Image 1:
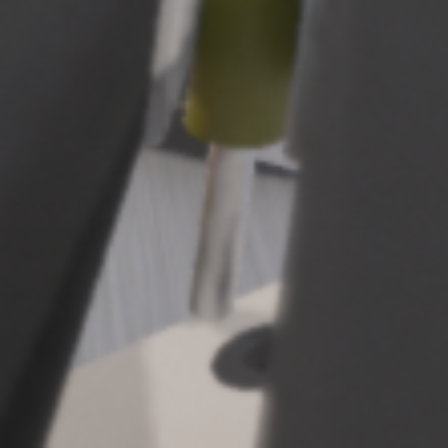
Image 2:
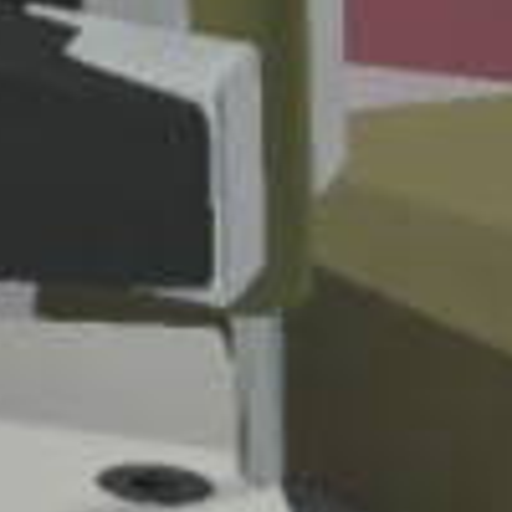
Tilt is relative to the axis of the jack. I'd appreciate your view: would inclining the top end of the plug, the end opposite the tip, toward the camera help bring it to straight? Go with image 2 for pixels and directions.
No
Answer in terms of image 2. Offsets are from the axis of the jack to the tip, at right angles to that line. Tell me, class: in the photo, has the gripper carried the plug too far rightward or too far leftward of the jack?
It has carried it too far rightward.
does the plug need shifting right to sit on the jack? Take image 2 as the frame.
no
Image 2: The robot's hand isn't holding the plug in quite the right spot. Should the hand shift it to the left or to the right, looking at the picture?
It should shift it to the left.
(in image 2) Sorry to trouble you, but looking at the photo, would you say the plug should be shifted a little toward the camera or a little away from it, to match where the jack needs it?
toward
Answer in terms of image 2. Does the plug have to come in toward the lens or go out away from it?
in
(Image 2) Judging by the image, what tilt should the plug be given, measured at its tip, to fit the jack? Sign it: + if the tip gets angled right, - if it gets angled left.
-5.9°
